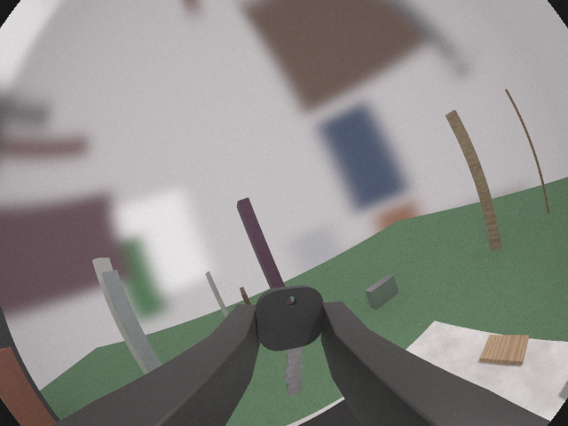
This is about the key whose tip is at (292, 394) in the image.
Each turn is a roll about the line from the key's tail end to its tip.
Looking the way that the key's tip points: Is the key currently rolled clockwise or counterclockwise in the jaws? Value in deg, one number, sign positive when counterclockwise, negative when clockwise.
18
